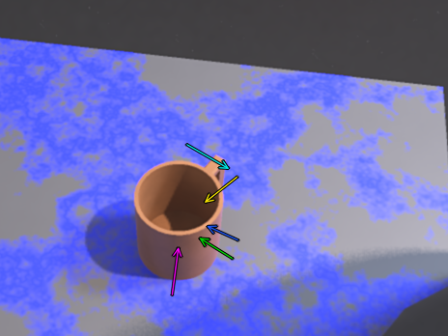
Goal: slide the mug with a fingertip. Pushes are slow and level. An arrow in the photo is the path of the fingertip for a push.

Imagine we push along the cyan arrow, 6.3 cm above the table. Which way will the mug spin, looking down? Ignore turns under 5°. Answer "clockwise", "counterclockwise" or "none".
clockwise
